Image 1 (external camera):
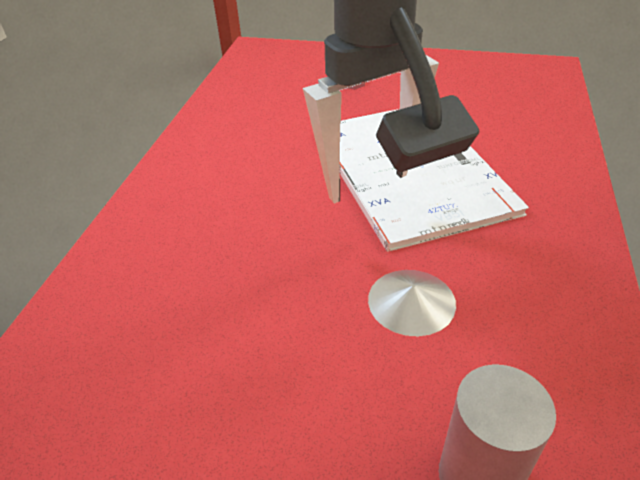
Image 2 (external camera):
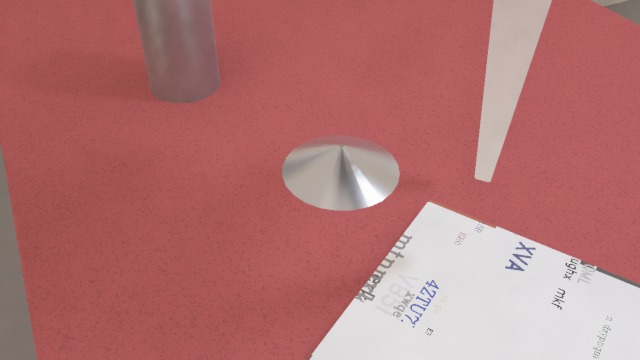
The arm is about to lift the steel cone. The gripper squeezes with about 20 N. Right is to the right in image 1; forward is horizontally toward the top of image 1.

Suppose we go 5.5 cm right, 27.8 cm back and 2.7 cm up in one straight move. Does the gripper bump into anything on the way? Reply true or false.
true
